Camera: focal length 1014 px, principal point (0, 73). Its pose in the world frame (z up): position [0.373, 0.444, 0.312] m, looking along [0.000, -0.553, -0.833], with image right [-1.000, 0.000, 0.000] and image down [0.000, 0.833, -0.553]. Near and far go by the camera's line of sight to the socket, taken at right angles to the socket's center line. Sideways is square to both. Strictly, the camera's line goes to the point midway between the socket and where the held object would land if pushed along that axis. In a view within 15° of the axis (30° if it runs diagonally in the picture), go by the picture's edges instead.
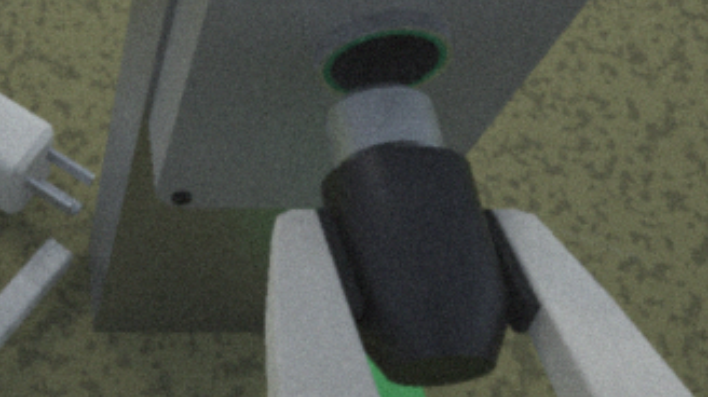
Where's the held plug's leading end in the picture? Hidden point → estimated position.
(375, 101)
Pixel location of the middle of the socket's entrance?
(384, 64)
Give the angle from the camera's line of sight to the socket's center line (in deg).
58°
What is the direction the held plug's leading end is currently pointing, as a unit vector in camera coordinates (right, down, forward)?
[0.00, -0.83, 0.55]
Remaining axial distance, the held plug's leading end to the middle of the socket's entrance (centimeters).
0.51 cm
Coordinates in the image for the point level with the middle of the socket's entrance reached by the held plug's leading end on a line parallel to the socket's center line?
(368, 74)
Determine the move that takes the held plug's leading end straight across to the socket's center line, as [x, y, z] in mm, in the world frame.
[-1.6, 0.0, 2.8]
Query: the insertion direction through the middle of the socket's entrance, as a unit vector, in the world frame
[0.00, -1.00, 0.00]
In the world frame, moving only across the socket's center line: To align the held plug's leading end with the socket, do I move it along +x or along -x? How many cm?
-x, 0.16 cm
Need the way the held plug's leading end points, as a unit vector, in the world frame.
[0.00, -1.00, 0.00]
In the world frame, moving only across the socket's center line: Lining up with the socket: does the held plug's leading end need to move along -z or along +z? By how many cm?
+z, 0.28 cm
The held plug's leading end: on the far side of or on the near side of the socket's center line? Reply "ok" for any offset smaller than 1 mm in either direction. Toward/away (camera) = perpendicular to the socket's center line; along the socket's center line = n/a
far side
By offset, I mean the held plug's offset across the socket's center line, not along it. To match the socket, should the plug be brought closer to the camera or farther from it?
Closer
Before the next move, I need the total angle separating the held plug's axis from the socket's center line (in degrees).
0°
